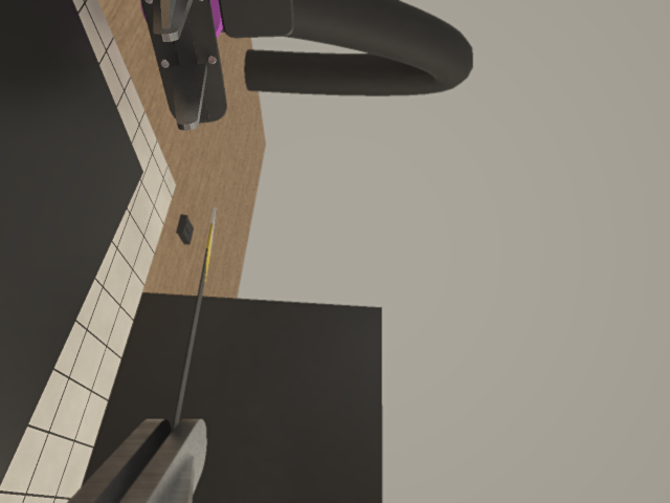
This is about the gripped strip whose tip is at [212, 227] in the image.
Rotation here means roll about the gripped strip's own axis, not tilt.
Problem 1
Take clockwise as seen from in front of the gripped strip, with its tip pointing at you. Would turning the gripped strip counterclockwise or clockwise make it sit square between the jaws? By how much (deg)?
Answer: clockwise, 16°

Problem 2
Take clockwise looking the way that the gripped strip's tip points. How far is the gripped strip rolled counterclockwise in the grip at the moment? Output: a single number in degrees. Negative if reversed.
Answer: -16

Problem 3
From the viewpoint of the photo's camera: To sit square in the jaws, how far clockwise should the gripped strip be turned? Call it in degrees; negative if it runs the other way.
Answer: -16

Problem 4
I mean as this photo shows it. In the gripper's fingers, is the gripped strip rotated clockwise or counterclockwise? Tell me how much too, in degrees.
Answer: clockwise, 16°
